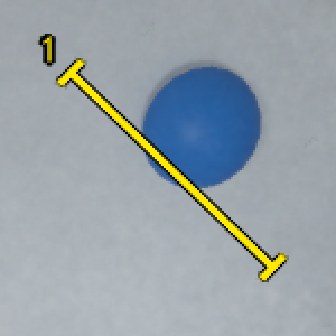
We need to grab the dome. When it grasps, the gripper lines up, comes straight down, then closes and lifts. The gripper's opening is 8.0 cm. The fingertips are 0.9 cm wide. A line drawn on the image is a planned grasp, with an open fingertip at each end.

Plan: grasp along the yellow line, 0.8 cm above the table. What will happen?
It slips out of the fingers as they lift.
